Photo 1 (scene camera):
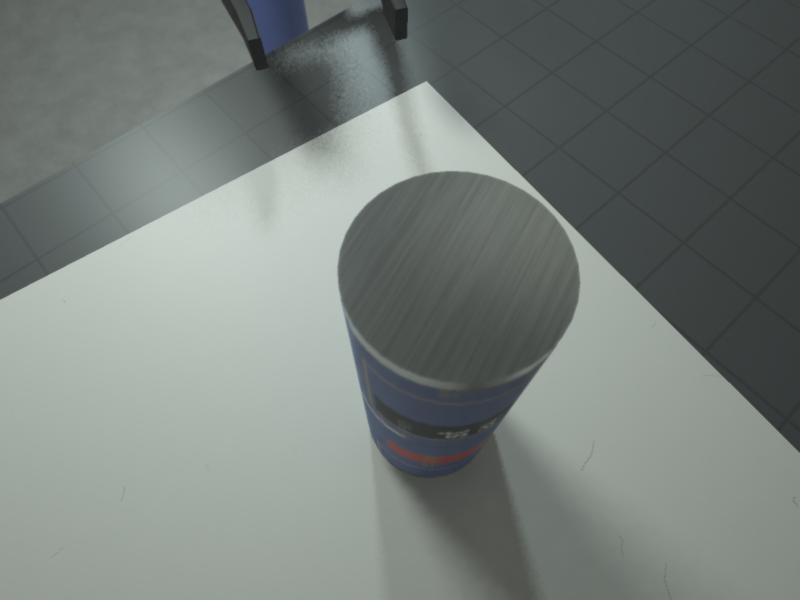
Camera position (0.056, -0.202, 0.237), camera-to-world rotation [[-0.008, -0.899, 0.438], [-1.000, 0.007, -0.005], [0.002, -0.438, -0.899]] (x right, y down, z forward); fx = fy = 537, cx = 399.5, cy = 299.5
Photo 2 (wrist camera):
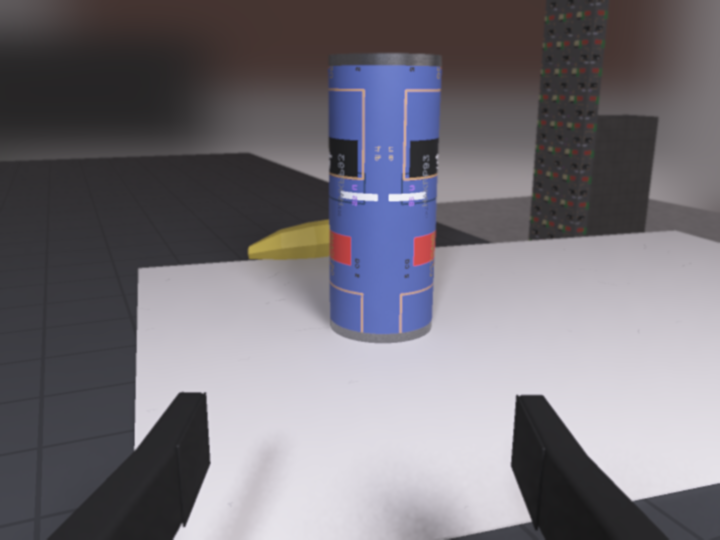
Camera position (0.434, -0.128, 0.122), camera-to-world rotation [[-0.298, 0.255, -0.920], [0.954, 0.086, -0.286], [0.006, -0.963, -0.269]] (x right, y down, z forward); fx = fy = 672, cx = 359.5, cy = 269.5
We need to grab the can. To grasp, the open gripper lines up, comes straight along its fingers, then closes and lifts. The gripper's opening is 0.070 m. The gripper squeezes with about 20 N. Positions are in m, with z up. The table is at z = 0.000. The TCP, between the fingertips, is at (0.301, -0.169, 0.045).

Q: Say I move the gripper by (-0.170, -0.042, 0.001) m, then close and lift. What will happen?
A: It slips out as the fingers close.

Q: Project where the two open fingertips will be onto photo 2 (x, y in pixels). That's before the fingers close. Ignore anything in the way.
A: (309, 245) and (455, 246)
